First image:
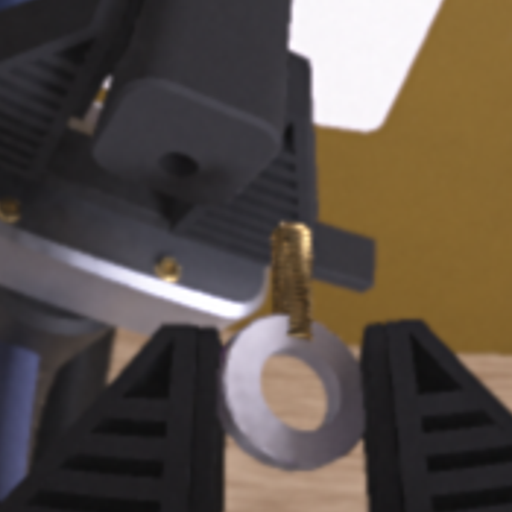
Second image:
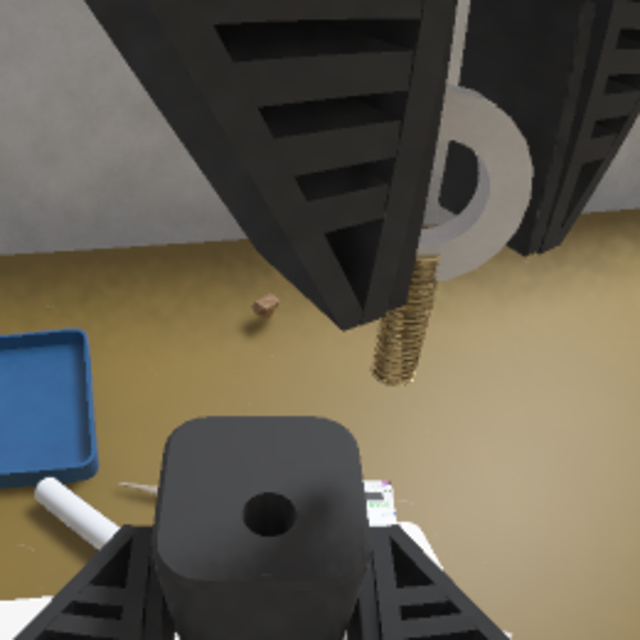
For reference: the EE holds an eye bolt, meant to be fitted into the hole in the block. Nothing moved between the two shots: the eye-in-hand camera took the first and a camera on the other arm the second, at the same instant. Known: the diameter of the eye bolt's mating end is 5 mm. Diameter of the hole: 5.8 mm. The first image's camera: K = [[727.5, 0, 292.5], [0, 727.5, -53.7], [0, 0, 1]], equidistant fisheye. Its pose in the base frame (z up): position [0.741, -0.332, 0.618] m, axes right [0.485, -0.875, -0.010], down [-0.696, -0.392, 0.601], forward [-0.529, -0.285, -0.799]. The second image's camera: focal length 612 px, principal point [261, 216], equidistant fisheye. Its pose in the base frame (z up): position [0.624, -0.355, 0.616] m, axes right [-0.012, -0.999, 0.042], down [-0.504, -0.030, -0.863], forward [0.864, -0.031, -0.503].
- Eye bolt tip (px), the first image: [290, 233]
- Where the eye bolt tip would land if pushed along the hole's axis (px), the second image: [378, 439]
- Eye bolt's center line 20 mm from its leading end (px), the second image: [427, 203]
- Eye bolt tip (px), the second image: [392, 372]
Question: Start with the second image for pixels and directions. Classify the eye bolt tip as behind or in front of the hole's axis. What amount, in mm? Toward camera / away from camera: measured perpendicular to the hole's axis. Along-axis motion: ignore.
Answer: 12 mm behind
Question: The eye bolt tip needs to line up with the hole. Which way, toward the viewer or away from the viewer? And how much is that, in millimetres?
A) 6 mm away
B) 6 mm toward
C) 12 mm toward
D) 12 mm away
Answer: C
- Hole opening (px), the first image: [178, 164]
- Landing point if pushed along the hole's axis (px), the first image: [295, 161]
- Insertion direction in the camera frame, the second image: [0.00, 0.86, 0.51]
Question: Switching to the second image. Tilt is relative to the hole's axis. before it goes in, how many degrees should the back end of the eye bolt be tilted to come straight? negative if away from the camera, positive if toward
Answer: +4°
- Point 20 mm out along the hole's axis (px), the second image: [271, 390]
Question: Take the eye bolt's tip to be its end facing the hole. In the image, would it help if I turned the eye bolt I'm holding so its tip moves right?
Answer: Yes
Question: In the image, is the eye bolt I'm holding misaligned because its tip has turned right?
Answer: No
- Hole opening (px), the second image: [269, 514]
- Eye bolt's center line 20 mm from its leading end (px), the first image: [294, 378]
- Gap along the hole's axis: 12 mm
